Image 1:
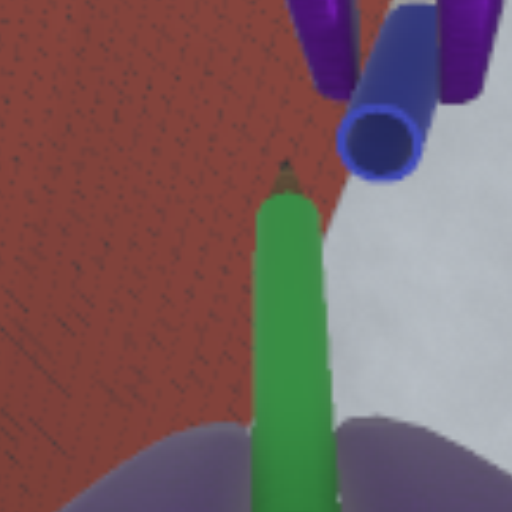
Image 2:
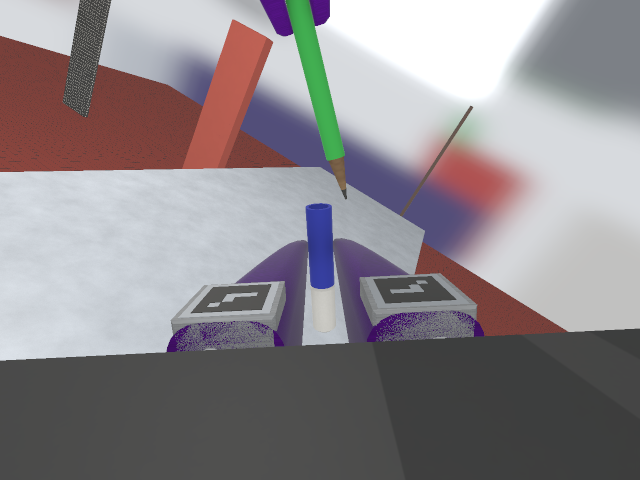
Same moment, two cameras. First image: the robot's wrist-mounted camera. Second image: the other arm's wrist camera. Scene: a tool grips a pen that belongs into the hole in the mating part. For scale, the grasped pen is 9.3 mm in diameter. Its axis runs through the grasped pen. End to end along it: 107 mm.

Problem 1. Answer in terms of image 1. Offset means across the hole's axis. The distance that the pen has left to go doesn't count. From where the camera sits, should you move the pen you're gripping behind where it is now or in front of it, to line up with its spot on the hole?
In front
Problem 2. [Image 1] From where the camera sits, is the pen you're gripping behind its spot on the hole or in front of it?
Behind
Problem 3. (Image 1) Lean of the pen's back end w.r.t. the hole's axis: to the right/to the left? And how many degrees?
Right, 11°
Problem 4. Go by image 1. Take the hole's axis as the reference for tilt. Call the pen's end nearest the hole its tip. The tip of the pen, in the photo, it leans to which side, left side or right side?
left
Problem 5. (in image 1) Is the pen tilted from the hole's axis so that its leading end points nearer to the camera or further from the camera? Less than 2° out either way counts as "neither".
Further
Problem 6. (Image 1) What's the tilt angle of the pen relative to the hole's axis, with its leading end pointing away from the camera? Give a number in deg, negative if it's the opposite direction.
7
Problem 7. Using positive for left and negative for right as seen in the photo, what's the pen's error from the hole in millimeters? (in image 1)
+12.2 mm
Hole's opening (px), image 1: (379, 144)
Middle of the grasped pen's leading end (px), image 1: (286, 162)
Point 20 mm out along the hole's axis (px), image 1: (357, 204)
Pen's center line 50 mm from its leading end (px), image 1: (290, 321)
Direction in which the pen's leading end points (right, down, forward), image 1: [0.02, -0.52, 0.86]
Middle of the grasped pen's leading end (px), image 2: (346, 199)
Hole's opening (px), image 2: (318, 206)
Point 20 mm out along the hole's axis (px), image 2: (316, 166)
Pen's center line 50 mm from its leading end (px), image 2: (320, 94)
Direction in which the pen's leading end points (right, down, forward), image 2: [0.26, 0.89, 0.38]
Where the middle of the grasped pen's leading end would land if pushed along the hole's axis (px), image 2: (346, 203)
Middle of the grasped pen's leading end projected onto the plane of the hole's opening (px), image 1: (289, 154)
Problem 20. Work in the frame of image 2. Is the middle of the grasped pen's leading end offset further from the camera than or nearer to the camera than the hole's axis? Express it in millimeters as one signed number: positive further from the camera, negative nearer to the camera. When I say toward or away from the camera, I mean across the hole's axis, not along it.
3.0
